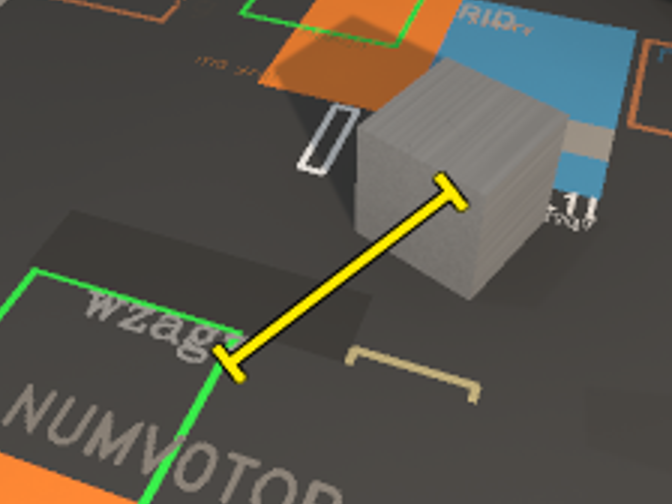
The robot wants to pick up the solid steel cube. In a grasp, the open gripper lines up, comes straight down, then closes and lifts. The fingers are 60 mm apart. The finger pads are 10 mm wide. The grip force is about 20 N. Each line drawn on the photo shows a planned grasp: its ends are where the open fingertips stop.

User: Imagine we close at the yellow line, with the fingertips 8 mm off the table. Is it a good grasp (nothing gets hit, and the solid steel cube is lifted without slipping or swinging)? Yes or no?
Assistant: No
